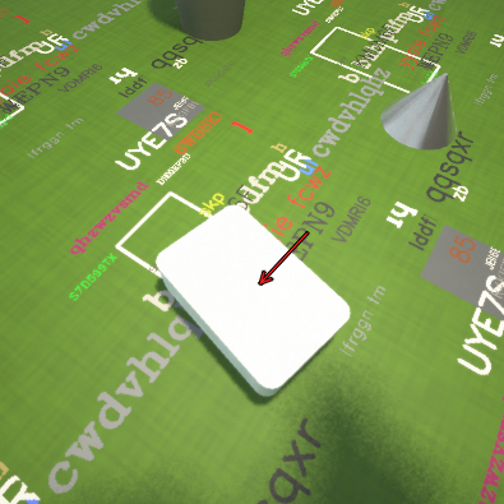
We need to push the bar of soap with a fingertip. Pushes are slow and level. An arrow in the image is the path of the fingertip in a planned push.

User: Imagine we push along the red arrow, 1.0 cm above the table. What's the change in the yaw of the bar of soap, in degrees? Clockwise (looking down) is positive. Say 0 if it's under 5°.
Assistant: 0
